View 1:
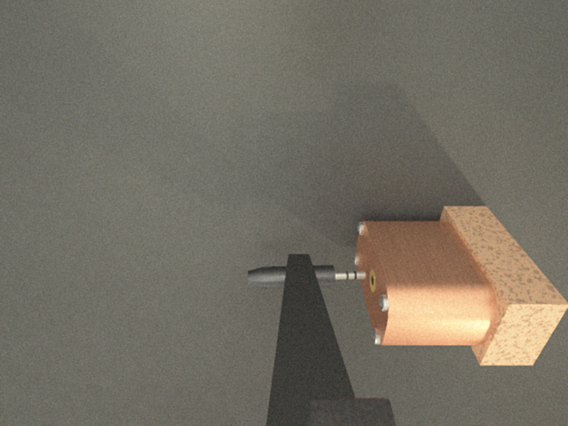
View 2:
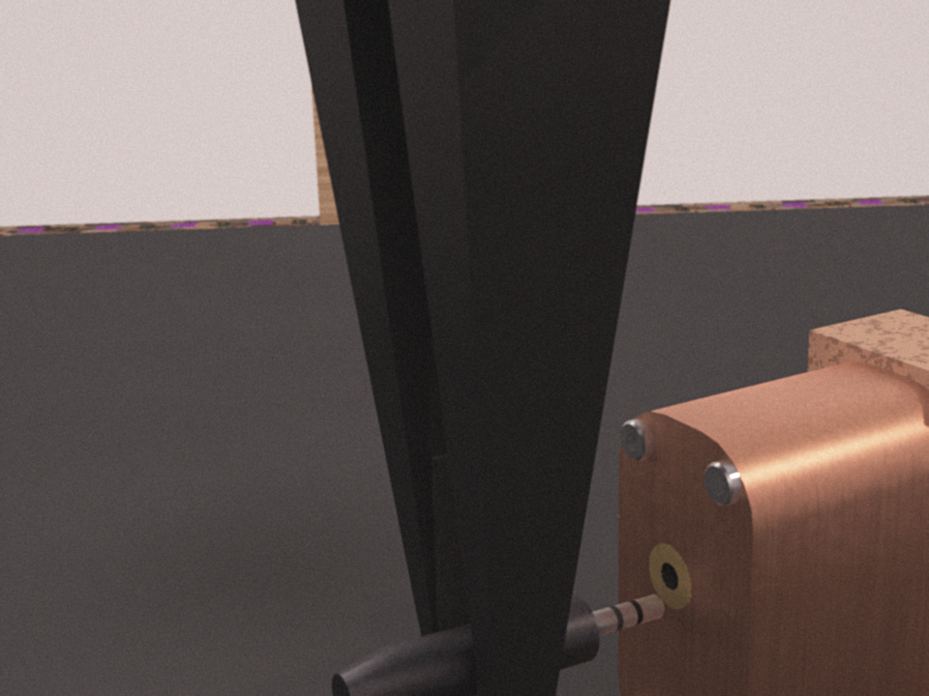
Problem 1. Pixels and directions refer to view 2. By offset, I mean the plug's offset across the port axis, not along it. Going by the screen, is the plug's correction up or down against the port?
The correction is up on the screen.
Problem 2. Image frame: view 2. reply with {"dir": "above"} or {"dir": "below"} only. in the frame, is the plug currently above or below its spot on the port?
{"dir": "below"}
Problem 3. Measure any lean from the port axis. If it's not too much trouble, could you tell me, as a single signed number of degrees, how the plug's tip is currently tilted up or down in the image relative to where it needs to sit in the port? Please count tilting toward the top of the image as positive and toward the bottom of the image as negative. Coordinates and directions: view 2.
-2°
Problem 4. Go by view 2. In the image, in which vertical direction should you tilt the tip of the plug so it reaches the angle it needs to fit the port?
Up
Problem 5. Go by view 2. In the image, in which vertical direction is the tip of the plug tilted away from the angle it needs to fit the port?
Down
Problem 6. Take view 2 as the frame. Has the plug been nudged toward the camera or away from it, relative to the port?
Away from it
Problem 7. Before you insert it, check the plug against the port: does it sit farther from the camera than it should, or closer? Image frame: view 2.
Farther
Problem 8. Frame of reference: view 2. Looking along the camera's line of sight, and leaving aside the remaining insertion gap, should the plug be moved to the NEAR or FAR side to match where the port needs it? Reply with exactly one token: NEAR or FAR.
NEAR
